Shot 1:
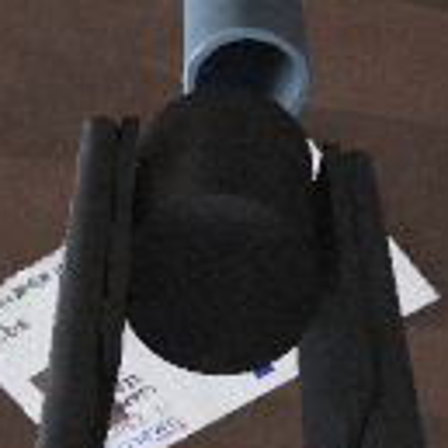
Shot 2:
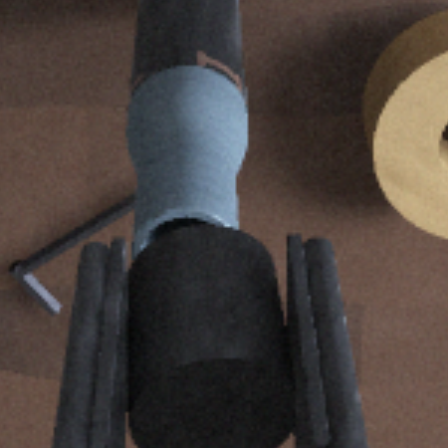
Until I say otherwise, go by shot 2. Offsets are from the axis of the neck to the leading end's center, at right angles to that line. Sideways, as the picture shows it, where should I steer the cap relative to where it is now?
Further left

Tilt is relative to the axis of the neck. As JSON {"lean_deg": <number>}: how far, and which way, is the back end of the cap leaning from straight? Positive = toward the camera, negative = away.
{"lean_deg": -7}

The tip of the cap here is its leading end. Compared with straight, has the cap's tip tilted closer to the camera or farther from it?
Closer to the camera.

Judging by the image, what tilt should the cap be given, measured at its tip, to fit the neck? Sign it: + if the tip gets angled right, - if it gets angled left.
5°

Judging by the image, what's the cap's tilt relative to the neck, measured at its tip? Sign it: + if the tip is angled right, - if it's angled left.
-5°

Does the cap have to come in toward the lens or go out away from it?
out

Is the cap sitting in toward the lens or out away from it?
in

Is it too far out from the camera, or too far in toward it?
Too far in toward the camera, 3.8 mm.
